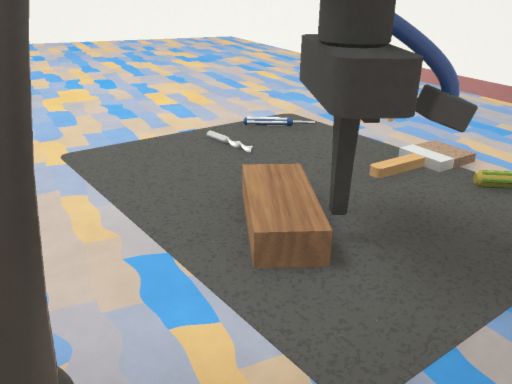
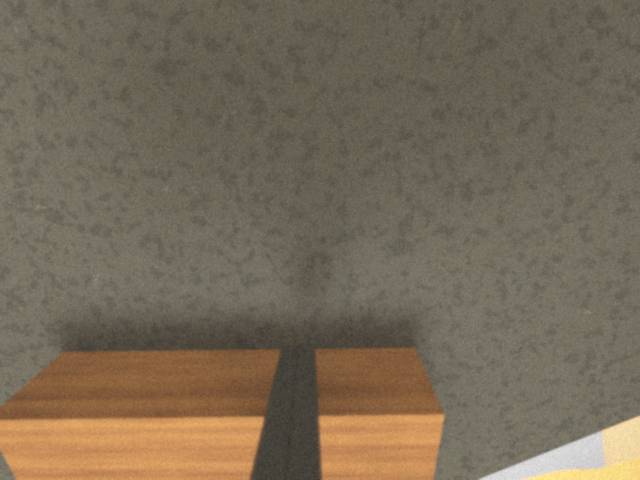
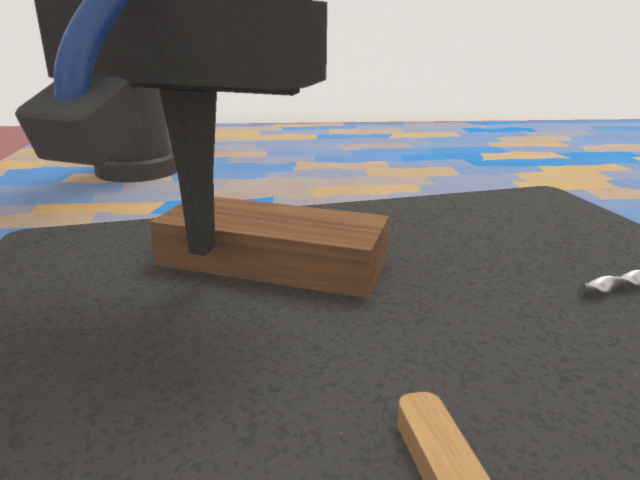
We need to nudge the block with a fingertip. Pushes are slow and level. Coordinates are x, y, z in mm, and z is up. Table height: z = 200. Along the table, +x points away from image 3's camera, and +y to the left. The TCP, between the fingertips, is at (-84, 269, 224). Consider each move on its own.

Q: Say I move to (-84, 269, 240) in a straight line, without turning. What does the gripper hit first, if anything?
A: Nothing

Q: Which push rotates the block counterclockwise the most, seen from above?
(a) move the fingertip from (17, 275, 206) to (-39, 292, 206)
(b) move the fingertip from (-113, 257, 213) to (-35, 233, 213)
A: (a)

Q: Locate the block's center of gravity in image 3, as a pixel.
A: (272, 240)

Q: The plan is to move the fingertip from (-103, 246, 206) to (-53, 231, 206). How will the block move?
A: It slides along with almost no turn.

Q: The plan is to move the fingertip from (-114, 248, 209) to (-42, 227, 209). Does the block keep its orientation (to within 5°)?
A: Yes

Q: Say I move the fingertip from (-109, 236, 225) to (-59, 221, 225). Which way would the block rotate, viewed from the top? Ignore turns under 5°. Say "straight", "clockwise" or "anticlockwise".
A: anticlockwise

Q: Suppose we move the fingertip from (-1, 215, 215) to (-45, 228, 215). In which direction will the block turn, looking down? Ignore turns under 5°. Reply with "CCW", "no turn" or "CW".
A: no turn

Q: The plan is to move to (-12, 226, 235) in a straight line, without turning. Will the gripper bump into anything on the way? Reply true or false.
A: true

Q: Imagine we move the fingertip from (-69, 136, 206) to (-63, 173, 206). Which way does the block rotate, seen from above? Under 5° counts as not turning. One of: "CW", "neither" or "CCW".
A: neither

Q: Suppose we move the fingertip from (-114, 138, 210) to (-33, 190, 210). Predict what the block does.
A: It slides, and turns counterclockwise by about 20° (seen from above).
